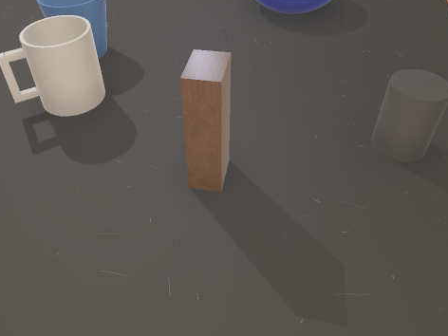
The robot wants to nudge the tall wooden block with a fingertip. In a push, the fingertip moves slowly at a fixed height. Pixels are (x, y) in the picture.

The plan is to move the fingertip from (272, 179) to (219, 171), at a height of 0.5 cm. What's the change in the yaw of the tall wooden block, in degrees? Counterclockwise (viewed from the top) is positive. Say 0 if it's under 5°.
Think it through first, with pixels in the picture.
In the picture, it goes mostly left.
The center of mass is at (208, 124). Projected to the push's height, it's at (209, 169).
The push's line passes through the center of mass.
Pushing left, through the center of mass, slides it with almost no turn.
Answer: 0
